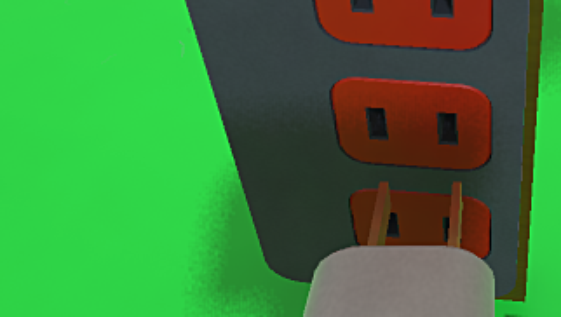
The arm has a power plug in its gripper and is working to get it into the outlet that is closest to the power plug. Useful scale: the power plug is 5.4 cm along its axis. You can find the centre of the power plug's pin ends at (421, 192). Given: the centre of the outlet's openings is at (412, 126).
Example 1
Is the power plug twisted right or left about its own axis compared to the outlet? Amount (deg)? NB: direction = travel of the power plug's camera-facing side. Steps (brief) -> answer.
Across its leading end, its midline runs from (381, 192) to (461, 192)
Matched to the outlet, that would run from (381, 192) to (461, 193)
So it's rolled about 1° left
Answer: left, 1 deg

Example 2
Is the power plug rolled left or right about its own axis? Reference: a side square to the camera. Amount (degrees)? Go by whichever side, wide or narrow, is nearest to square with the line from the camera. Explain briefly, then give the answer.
Across its leading end, its midline runs from (381, 192) to (461, 192)
Square to the camera, that would run from (381, 188) to (461, 196)
So it's rolled about 8° left
Answer: left, 8 deg

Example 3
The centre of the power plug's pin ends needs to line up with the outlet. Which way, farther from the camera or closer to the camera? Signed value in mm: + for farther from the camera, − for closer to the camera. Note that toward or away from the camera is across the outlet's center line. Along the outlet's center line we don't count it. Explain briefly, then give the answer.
Leading end at (421, 192), outlet at (412, 126)
Gap along the axis ≈ 6.3 mm
Pushed straight in, it lands at (428, 161)
Its miss has a component of 31.2 px farther from the camera
Scale that way ≈ 3.58 px/mm
Offset = 31.2 / 3.58 = 8.7 mm
Answer: -8.7

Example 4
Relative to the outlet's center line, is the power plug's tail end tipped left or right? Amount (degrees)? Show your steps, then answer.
Leading end at (421, 192)
20 mm back along its center line: (406, 308)
If it were straight, that would be at (397, 313)
The difference has a component of 8.1 px right
At about 6.69 px/mm, that's 8.1 / 6.69 = 1.2 mm
Its tail end leans asin(1.2 / 20) = 3° that way, so its leading end points left
Answer: right, 3 deg

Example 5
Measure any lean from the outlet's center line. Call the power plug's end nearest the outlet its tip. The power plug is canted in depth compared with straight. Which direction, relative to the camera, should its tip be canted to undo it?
Toward the camera

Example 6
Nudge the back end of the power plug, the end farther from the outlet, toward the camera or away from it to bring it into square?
Away from it
